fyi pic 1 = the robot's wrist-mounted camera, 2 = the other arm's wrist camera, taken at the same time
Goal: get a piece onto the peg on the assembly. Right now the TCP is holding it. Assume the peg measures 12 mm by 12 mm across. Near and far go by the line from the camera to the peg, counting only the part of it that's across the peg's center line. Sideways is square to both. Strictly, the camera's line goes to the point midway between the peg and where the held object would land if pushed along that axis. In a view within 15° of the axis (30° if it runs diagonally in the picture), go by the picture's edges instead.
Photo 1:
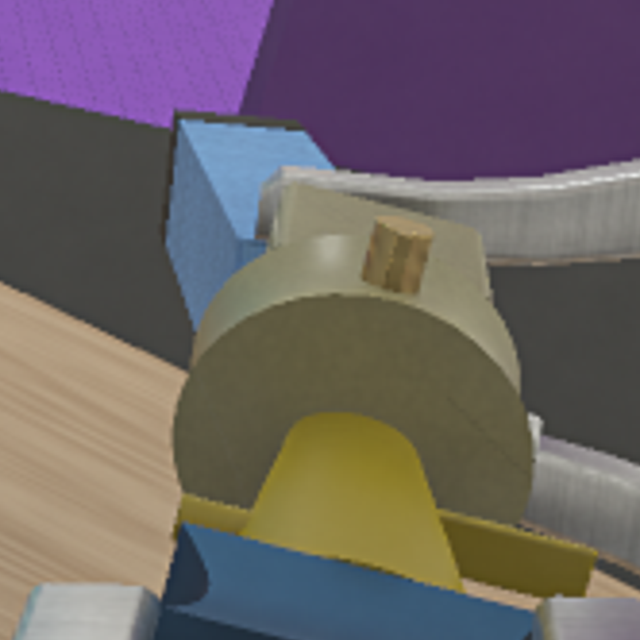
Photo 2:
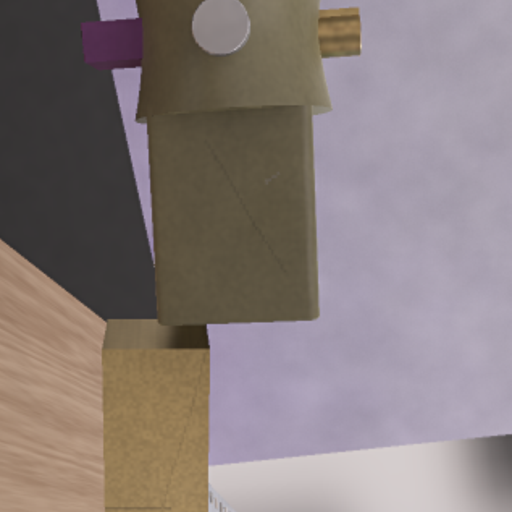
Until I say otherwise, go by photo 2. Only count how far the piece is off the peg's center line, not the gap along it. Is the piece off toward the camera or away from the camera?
away from the camera
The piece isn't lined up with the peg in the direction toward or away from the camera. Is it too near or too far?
Too far
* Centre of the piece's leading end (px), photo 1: (358, 301)
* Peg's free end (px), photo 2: (156, 333)
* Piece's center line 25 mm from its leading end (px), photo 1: (355, 387)
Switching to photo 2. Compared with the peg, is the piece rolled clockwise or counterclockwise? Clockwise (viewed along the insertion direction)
Clockwise
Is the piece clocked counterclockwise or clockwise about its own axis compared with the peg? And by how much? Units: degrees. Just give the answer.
8° clockwise
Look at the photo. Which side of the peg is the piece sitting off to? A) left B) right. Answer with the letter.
B
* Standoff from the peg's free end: 2.1 mm
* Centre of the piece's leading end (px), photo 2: (242, 313)
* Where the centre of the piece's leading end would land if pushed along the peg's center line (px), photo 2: (241, 330)
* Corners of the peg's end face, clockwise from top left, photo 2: (107, 319), (205, 319), (210, 349), (101, 349)
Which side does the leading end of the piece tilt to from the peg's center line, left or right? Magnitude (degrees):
3° right
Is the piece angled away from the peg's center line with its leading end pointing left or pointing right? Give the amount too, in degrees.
3° right
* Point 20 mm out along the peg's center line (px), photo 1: (393, 476)
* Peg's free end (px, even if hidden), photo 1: (356, 408)
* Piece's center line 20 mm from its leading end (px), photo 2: (234, 139)
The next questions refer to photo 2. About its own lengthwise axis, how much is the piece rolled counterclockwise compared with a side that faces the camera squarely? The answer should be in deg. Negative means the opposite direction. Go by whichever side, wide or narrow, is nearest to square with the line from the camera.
-4
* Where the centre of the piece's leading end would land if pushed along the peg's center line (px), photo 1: (355, 295)
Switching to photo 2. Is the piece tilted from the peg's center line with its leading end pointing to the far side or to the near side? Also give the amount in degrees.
9° to the near side
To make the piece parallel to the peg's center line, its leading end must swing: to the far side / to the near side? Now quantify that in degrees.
9° to the far side
